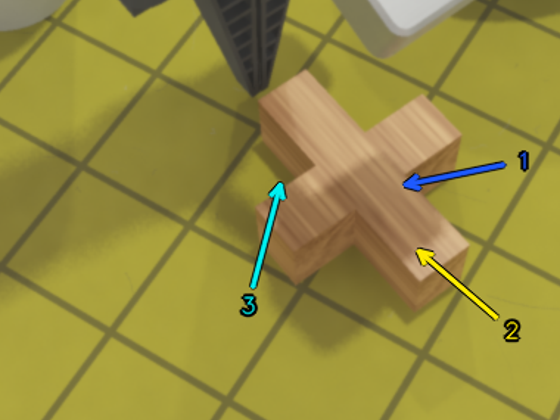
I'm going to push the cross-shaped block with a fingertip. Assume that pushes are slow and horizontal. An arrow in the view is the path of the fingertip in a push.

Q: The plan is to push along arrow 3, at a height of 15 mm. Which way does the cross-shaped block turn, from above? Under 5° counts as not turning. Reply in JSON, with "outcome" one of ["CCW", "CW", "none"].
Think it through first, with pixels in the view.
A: The push goes from [252, 286] to [280, 185].
In the view, it goes mostly up.
The center of mass is at [359, 189].
The push's line passes left of the center of mass.
Pushing up, left of the center of mass, turns it clockwise.
Answer: {"outcome": "CW"}
